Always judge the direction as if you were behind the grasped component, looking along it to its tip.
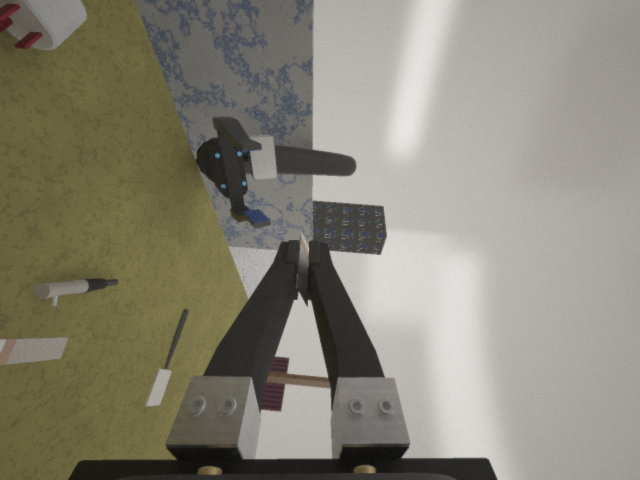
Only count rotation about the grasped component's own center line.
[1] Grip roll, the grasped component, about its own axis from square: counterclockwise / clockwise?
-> counterclockwise

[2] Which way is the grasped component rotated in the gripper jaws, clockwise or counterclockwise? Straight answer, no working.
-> counterclockwise
